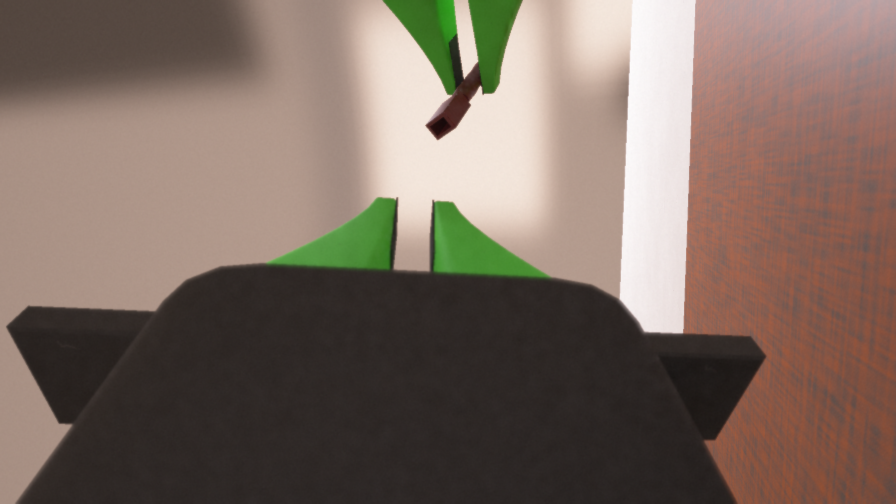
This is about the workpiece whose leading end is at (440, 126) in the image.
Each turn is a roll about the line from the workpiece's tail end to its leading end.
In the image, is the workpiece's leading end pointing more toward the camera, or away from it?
Toward
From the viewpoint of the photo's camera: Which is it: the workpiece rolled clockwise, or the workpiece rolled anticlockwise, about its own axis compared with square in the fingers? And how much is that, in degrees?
32° anticlockwise
